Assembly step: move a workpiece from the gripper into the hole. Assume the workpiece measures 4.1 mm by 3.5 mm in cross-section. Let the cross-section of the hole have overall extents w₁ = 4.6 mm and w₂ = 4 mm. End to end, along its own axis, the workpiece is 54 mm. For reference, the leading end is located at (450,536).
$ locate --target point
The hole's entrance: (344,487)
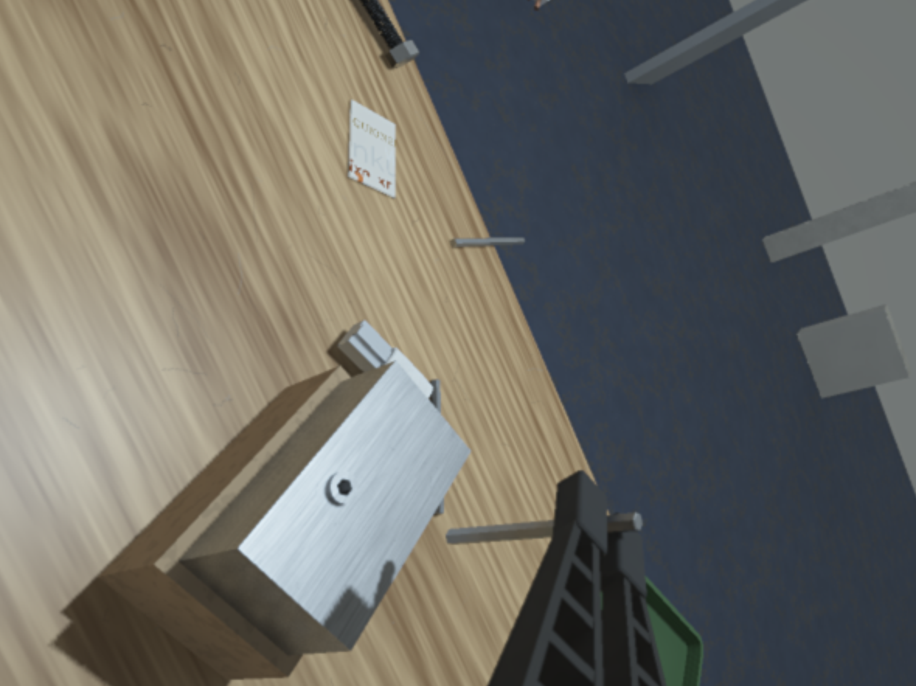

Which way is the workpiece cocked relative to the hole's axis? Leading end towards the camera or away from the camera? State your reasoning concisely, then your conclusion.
Leading end at (450,536)
50 mm back along its center line: (624,522)
If it were straight, that would be at (614,507)
The difference has a component of 7.5 px away from the camera
At about 2.53 px/mm, that's 7.5 / 2.53 = 3.0 mm
Its back end leans asin(3.0 / 50) = 3° that way, so its leading end points towards the camera
Answer: Towards
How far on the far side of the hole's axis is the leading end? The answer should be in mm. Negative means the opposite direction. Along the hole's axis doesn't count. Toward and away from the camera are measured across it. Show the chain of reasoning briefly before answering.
Leading end at (450,536), hole at (344,487)
Gap along the axis ≈ 16.8 mm
Pushed straight in, it lands at (405,545)
Its miss has a component of 51.8 px away from the camera
Scale that way ≈ 3.25 px/mm
Offset = 51.8 / 3.25 = 15.9 mm
Answer: 15.9
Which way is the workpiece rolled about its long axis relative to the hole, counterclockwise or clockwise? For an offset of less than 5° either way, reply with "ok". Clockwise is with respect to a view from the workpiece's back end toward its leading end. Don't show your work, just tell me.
ok
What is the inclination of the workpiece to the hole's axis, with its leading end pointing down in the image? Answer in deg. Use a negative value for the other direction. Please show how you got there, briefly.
Leading end at (450,536)
50 mm back along its center line: (624,522)
If it were straight, that would be at (614,507)
The difference has a component of 18.3 px down in the image
At about 4.8 px/mm, that's 18.3 / 4.8 = 3.8 mm
Its back end leans asin(3.8 / 50) = 4° that way, so its leading end points up in the image
Answer: -4
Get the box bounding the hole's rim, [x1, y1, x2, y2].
[337, 478, 352, 495]
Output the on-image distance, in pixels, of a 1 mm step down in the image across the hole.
4.1
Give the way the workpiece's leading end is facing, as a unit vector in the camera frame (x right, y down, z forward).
[-0.86, 0.21, 0.47]
